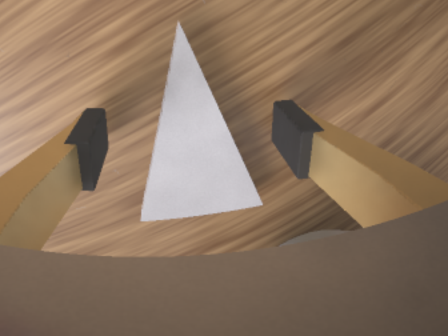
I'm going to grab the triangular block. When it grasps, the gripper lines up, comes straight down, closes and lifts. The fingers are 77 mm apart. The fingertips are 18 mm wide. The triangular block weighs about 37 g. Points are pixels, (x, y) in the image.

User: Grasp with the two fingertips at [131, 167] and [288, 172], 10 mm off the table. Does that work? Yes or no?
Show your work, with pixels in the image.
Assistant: Way in: clear.
The fingers overlap it by 4 mm from their tips.
Width at the pads: 53 mm
Once gripped, the pads press on it about 20° from head-on.
Weight: about 37 g
Center of mass: [194, 154], 9 mm horizontally from the middle of where it's gripped
The pads can hold that.
Answer: Yes
